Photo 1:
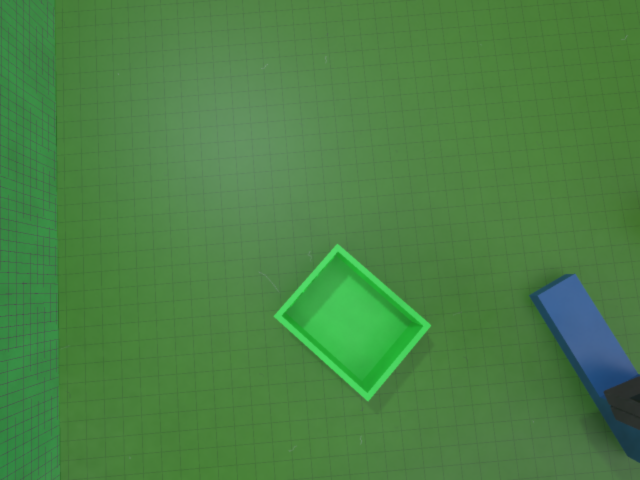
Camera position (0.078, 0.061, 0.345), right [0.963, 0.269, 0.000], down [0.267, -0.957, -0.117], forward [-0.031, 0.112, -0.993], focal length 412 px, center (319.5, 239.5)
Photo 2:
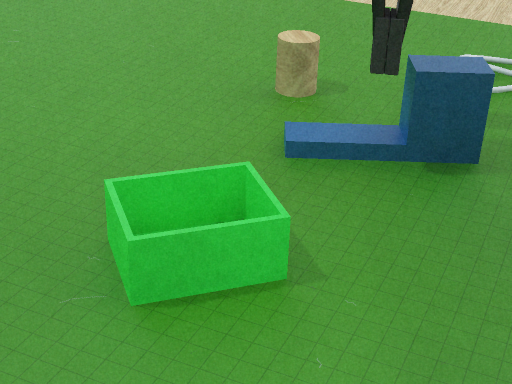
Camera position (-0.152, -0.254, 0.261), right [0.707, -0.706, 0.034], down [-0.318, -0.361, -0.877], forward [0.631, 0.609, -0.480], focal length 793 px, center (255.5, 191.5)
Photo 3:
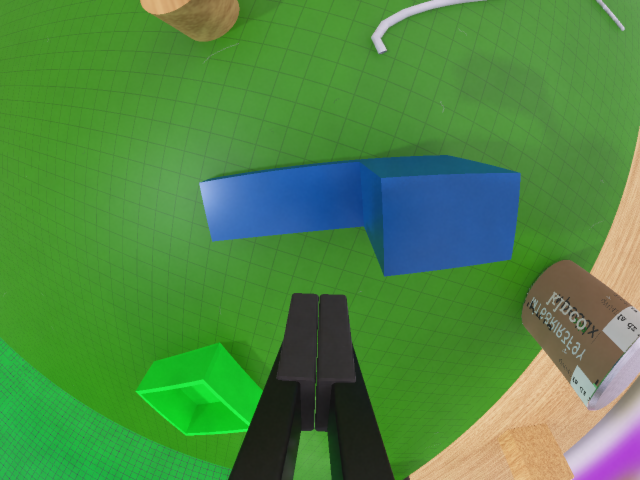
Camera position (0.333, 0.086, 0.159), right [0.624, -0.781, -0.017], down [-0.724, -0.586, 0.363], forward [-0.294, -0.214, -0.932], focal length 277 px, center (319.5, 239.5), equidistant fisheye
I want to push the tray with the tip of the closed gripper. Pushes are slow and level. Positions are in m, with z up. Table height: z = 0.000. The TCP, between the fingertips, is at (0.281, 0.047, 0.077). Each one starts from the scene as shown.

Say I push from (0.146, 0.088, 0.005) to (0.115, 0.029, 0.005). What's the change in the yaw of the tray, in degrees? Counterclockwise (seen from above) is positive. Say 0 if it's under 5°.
-41

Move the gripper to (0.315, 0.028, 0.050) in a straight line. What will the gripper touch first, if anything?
The stepped block

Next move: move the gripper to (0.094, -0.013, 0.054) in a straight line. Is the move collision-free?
Yes.

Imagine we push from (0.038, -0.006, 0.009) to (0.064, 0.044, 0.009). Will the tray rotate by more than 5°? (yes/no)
yes

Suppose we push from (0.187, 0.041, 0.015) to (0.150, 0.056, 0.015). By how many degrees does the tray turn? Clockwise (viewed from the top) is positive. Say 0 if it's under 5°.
-13

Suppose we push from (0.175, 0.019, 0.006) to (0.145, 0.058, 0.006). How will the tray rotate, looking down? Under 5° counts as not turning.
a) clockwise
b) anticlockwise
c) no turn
b

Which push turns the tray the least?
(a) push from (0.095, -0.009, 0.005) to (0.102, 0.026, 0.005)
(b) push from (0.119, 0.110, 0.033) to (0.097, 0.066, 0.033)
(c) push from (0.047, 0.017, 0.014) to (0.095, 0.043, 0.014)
(a)

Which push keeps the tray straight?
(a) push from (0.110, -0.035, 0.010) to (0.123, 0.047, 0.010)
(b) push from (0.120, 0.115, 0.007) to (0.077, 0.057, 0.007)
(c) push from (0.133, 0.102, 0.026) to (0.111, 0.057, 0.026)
(c)

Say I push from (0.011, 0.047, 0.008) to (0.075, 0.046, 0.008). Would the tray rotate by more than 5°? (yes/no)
no

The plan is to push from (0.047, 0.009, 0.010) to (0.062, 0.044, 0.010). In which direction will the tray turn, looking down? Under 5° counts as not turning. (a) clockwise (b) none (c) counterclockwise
a

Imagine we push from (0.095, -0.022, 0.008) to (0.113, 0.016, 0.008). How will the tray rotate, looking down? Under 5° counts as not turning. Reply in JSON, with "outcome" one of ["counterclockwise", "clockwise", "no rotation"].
{"outcome": "counterclockwise"}

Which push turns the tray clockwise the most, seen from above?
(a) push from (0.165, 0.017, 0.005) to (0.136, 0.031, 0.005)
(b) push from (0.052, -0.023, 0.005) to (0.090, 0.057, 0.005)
(b)
